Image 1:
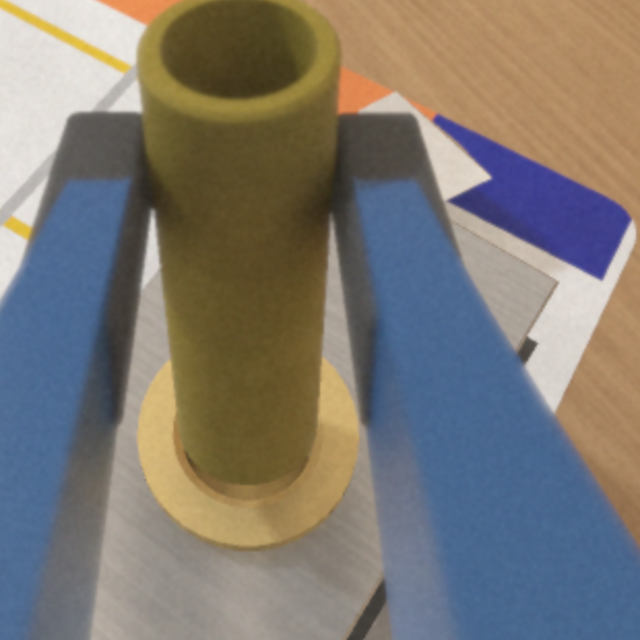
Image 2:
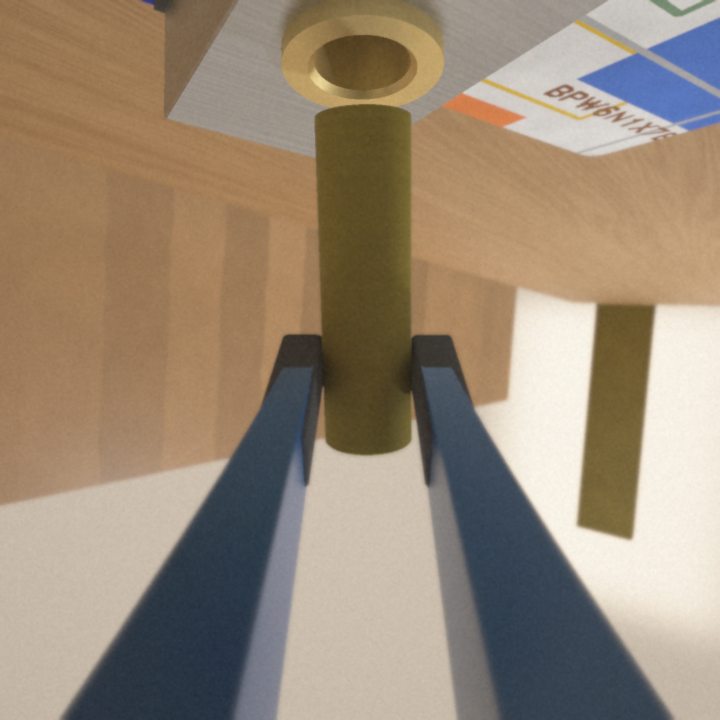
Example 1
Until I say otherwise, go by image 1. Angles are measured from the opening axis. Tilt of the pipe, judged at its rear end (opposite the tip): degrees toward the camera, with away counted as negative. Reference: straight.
-13°

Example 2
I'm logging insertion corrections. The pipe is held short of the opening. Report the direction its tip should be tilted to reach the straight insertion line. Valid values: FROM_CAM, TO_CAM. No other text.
FROM_CAM

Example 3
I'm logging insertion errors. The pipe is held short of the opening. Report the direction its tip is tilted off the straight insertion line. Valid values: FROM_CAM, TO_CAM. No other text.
TO_CAM

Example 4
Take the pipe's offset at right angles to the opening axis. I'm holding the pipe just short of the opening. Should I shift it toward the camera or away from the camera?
I should shift it away from the camera.

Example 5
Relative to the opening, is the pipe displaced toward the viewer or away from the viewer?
Toward the viewer

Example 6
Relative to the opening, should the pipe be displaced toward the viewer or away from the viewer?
Away from the viewer
